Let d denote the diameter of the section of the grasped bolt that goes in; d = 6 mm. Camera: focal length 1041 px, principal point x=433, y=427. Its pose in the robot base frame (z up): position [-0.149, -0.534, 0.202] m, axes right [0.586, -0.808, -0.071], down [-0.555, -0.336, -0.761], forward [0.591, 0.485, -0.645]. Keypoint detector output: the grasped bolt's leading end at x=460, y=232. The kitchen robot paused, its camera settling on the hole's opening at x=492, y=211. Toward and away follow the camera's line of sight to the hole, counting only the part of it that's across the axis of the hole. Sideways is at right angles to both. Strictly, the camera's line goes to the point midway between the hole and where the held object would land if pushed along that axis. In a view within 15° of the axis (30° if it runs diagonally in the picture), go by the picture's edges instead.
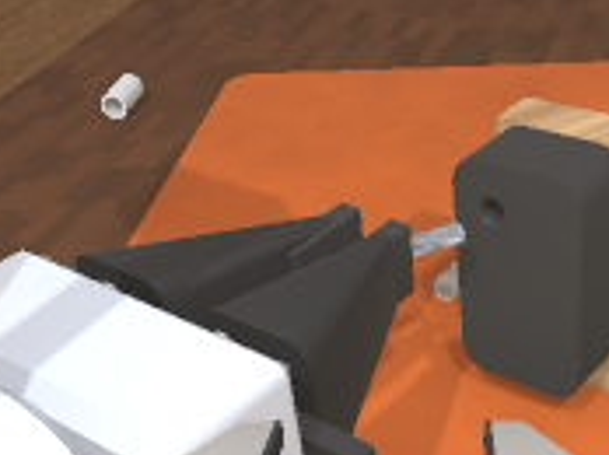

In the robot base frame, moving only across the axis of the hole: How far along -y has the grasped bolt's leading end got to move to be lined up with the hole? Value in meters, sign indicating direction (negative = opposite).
0.0047
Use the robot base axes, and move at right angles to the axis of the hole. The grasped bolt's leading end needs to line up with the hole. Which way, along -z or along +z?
+z
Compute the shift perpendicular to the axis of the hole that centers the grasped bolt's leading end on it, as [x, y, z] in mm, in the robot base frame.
[0.0, -4.7, 3.2]
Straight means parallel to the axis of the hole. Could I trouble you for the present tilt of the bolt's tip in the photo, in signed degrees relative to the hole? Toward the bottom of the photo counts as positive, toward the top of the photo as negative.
+19.6°
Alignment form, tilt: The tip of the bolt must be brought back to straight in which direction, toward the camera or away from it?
The tip must be brought back 25.3° away from the camera.
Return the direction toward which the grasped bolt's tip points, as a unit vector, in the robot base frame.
[0.85, -0.52, 0.04]
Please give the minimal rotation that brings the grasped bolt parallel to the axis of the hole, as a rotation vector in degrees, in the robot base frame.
[0, 2, 31]
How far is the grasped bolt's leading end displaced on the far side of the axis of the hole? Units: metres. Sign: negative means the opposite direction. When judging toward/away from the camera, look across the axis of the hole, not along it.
0.0055
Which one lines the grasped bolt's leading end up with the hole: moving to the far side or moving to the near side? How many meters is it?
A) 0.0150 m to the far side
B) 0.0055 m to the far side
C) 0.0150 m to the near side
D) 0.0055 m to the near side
D
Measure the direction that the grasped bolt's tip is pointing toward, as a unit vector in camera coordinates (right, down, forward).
[0.92, -0.33, 0.23]
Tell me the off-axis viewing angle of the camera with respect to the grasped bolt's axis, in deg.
72.2°
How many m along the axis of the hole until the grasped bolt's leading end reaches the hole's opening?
0.0085 m
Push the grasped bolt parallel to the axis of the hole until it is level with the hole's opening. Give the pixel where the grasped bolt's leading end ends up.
x=478, y=218
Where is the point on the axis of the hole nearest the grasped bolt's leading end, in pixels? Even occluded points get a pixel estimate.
x=474, y=225
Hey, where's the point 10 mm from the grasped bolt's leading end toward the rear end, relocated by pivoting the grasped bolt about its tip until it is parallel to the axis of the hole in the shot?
x=438, y=249
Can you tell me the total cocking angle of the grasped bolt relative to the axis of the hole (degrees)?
31.6°
